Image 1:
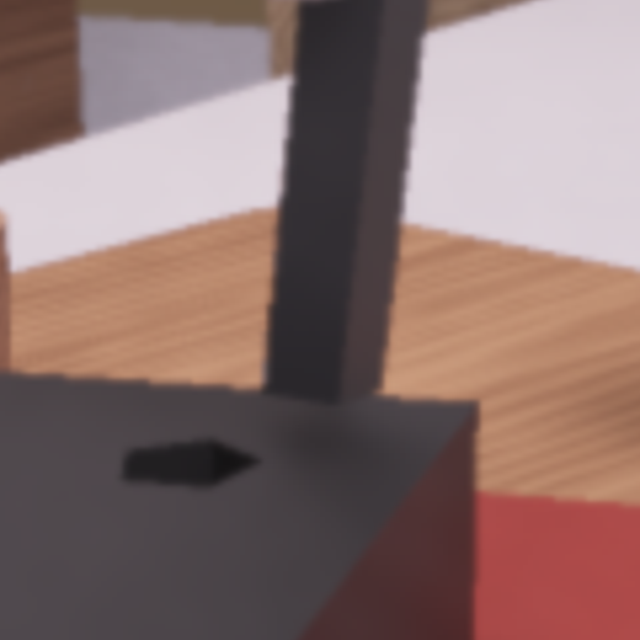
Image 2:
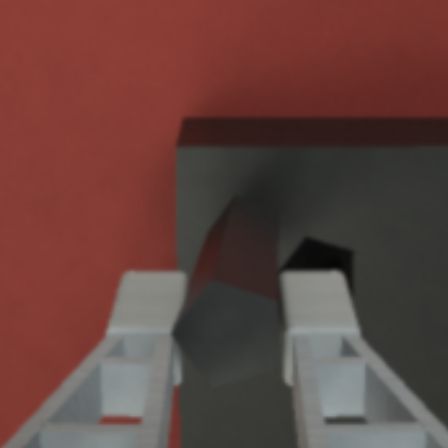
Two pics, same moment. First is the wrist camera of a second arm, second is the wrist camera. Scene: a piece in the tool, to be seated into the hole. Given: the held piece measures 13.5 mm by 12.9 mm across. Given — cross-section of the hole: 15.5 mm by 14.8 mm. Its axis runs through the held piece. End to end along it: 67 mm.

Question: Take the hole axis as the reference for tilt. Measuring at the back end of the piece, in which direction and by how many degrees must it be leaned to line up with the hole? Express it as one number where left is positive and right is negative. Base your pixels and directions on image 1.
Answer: +6.5°

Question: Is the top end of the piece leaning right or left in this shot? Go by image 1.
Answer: Right.

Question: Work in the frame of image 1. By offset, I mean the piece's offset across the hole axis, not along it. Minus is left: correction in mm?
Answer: -13.8 mm

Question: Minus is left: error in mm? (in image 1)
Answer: 13.8 mm

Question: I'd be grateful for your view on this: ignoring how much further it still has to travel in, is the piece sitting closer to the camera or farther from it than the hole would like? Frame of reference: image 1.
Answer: farther
